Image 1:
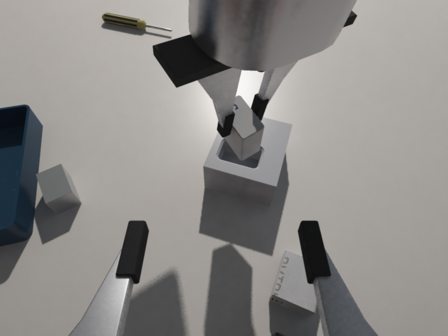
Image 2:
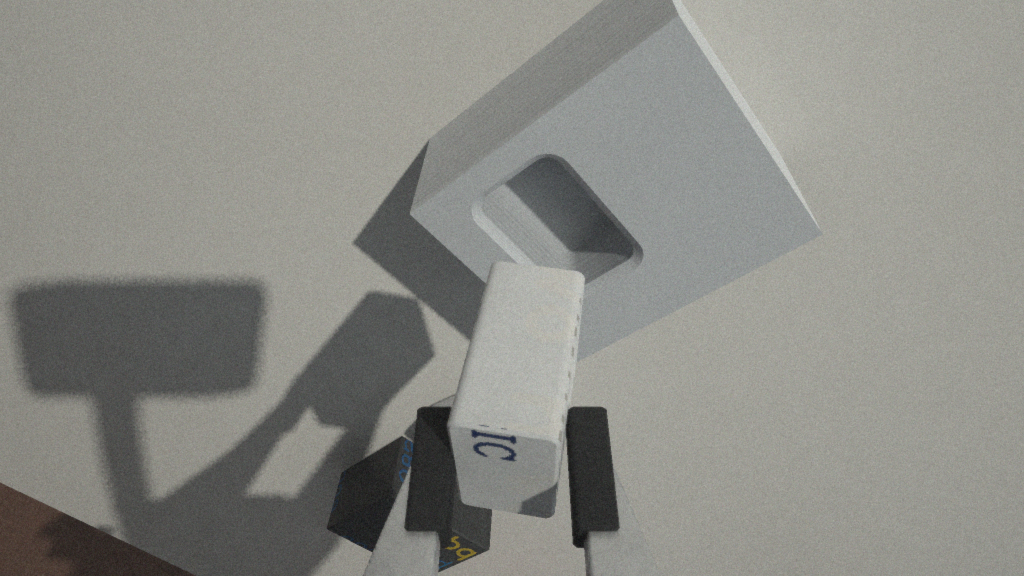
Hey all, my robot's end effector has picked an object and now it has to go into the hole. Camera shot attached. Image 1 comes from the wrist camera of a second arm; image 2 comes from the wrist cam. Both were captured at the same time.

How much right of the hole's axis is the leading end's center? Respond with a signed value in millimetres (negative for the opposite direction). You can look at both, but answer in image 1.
-1.5
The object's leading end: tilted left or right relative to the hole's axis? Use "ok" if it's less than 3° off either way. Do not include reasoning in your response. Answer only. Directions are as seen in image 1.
ok
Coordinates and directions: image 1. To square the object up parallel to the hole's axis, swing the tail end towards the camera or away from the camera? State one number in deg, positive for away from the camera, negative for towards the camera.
11.8
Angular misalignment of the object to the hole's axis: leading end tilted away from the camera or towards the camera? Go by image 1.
away
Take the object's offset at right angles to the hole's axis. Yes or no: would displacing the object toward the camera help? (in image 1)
No
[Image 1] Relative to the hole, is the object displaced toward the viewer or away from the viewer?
Toward the viewer
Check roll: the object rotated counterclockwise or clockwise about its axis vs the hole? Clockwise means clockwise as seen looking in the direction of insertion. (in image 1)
clockwise
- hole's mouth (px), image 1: (240,152)
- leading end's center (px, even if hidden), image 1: (239,140)
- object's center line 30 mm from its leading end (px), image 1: (240,120)
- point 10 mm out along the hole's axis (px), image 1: (241,145)
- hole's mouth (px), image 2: (559,234)
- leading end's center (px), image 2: (536,315)
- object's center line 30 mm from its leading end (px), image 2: (510,445)
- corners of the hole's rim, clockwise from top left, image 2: (473,209), (550,155), (641,258), (566,301)
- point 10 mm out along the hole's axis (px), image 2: (559,261)
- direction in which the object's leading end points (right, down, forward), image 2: [0.18, -0.74, 0.64]
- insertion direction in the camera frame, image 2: [0.04, -0.65, 0.76]
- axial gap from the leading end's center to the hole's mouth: 23.6 mm
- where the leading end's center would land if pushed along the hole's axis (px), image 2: (537,246)
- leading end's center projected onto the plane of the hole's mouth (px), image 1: (237,158)
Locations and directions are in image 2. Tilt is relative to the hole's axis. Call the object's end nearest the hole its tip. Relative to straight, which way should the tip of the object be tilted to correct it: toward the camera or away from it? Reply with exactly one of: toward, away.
away
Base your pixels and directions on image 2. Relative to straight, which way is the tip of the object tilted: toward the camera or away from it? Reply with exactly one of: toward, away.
toward
